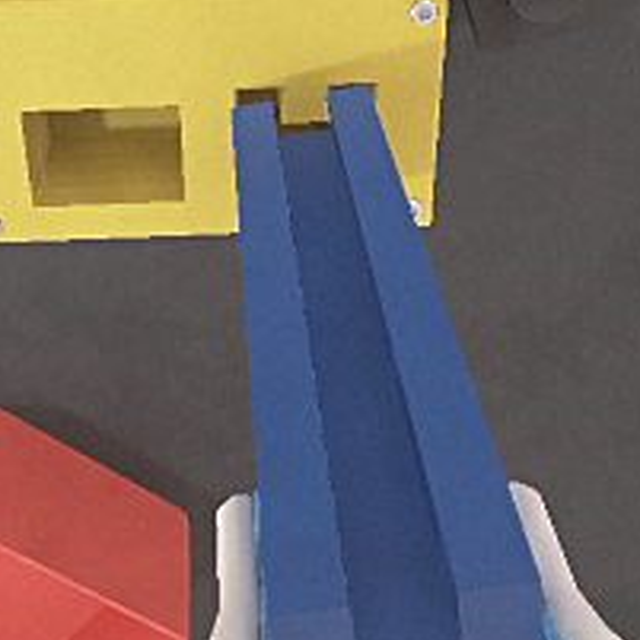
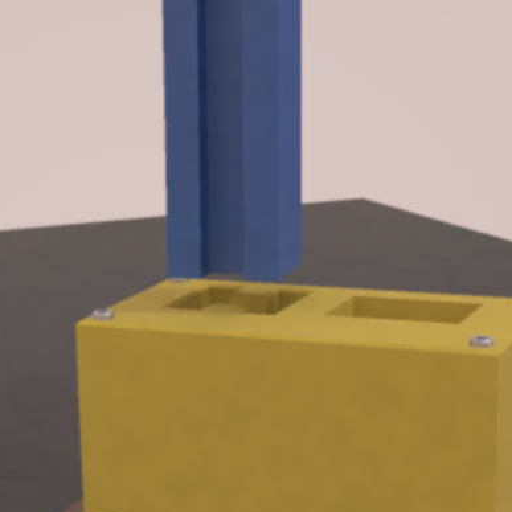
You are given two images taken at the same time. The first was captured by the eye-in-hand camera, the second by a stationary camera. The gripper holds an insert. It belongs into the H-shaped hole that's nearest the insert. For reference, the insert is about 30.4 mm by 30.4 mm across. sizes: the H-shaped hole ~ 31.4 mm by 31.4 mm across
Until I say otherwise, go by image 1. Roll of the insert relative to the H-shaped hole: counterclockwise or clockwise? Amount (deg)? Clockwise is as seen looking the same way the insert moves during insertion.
Counterclockwise, 9°
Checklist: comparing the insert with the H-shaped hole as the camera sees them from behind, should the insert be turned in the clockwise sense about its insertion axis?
Yes
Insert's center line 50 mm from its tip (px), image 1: (334, 285)
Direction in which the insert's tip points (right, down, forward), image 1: [-0.03, -0.50, 0.86]
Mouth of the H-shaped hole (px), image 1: (305, 149)
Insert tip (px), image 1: (308, 156)
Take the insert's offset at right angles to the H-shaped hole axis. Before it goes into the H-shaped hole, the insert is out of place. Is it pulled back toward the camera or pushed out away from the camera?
Pulled back
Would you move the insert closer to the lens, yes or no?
No
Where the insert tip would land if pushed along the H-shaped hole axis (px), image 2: (236, 300)
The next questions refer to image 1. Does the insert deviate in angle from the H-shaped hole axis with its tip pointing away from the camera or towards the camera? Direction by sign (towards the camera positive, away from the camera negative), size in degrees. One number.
1
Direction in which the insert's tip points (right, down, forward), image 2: [0.02, 0.97, 0.24]
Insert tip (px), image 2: (235, 270)
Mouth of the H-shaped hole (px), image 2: (239, 298)
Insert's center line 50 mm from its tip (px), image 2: (234, 85)
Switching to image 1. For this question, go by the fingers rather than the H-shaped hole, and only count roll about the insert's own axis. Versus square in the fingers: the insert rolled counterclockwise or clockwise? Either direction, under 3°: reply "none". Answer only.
Counterclockwise
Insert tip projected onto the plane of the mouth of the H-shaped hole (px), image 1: (304, 139)
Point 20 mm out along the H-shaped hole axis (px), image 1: (314, 191)
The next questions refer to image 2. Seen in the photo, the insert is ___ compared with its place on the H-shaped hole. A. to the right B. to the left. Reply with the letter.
B
